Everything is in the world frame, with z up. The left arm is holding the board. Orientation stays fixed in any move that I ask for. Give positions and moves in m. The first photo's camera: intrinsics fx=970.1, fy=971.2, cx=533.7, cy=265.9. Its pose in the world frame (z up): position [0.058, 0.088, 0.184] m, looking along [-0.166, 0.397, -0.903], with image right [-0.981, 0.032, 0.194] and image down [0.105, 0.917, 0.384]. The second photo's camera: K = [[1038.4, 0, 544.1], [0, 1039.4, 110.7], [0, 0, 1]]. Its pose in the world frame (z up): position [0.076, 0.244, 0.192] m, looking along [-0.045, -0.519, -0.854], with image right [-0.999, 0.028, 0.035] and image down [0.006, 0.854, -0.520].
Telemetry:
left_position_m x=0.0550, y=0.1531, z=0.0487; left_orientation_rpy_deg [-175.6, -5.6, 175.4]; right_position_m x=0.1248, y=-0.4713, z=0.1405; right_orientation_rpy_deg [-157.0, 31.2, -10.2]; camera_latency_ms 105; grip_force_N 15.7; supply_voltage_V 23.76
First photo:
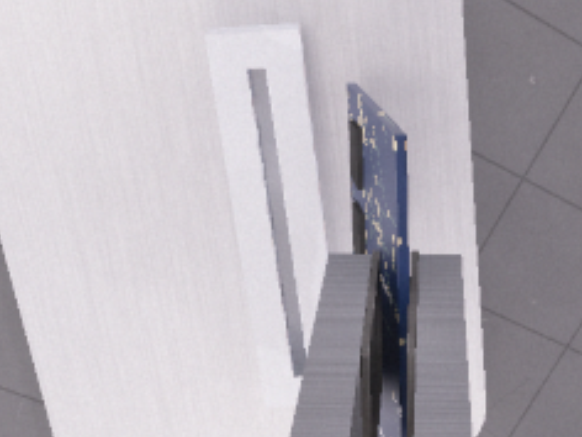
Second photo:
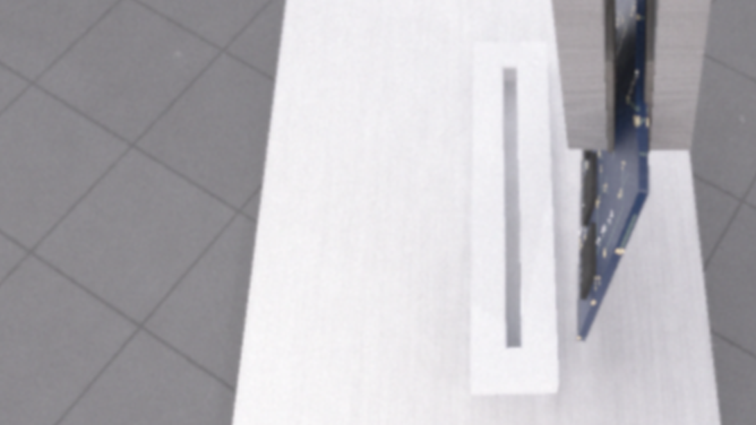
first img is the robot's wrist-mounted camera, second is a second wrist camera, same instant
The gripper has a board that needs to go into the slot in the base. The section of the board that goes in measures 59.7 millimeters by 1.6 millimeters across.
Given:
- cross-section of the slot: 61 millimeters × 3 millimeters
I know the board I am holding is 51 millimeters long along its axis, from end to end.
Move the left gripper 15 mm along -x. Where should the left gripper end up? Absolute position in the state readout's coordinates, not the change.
x=0.0400, y=0.1531, z=0.0487
